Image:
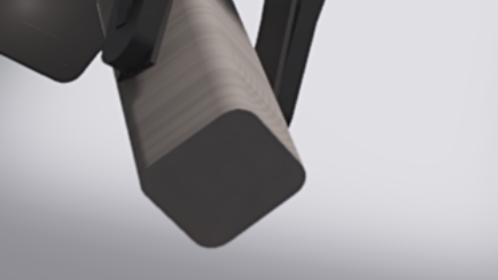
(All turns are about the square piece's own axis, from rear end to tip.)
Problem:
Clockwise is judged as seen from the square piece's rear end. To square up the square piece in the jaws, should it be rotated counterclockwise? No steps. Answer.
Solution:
No
